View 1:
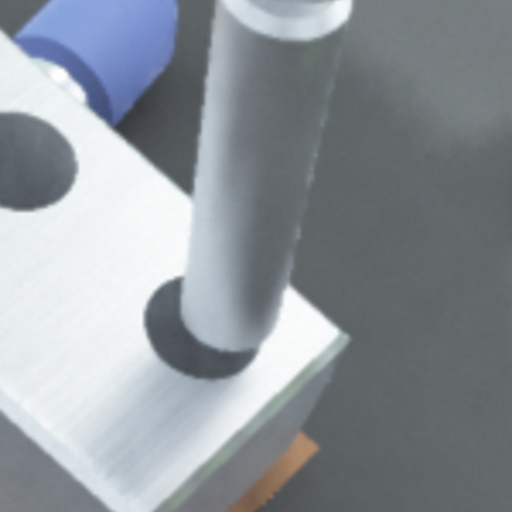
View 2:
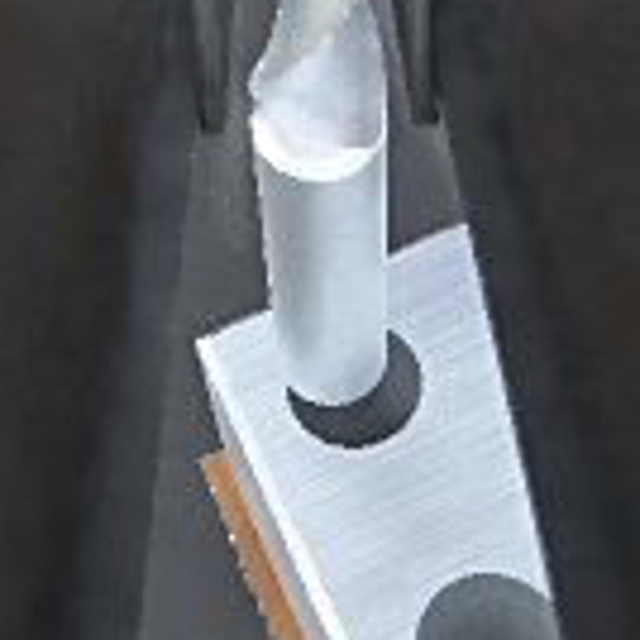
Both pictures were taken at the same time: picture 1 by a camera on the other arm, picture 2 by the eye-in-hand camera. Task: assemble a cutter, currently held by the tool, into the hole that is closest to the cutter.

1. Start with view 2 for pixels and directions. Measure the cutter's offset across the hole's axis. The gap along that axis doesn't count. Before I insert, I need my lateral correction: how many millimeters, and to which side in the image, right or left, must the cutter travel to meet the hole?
1.6 mm, right
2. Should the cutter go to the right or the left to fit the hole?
It should go to the right.
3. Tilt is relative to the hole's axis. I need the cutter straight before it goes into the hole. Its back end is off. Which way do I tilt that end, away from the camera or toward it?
Away from the camera.
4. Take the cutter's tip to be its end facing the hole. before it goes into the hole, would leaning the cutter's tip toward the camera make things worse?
no
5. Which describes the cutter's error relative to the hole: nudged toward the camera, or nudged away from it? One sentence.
It's nudged away from the camera.
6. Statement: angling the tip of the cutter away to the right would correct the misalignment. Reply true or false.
true
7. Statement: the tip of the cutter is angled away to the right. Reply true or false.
false
